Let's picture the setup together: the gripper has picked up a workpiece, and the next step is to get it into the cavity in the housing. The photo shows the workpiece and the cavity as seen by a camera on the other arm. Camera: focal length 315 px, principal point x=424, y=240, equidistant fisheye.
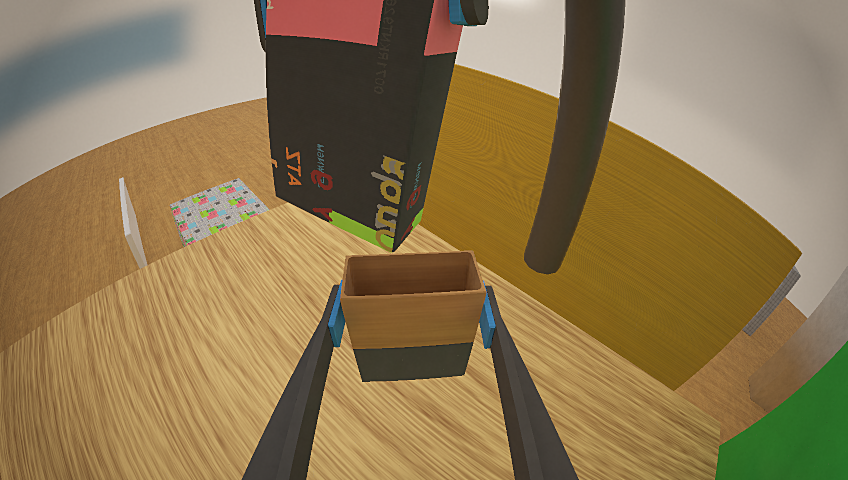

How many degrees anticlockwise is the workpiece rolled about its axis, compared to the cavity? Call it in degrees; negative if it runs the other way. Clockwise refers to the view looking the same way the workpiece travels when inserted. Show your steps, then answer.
Across its leading end, its midline runs from x=294, y=185 to x=406, y=236
Matched to the cavity, that would run from x=277, y=204 to x=413, y=213
So it's rolled about 30° clockwise
=> -30
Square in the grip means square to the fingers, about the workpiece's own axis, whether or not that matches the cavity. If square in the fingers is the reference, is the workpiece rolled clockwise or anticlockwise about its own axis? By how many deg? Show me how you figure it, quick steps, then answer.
Across its leading end, its midline runs from x=294, y=185 to x=406, y=236
Square in the fingers, that would run from x=294, y=185 to x=406, y=235
So it's rolled about 0°
=> 0°
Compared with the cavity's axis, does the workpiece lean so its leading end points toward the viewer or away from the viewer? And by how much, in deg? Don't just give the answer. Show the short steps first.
If it were straight, the workpiece would be seen about 58° from end-on
It's seen about 53° from end-on
Its back end leans 58 - 53 = 5° toward the viewer, so its leading end points away from the viewer
=> Away, 5°
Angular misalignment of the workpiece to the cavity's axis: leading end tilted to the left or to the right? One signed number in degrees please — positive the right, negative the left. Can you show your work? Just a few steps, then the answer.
Leading end at x=344, y=208
50 mm back along its center line: x=353, y=57
If it were straight, that would be at x=330, y=55
The difference has a component of 23.9 px to the right
At about 3.74 px/mm, that's 23.9 / 3.74 = 6.4 mm
Its back end leans asin(6.4 / 50) = 7° that way, so its leading end points to the left
=> -7
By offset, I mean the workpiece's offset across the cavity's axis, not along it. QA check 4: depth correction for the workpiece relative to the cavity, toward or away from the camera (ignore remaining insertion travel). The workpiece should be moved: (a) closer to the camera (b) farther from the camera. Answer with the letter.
a
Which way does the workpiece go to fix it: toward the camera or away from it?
Toward the camera, 5.1 mm.
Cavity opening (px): x=412, y=272
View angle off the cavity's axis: 46°
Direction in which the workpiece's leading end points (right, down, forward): [-0.17, 0.73, 0.66]
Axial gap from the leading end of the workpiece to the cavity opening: 27.8 mm
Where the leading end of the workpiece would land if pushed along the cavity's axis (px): x=353, y=268
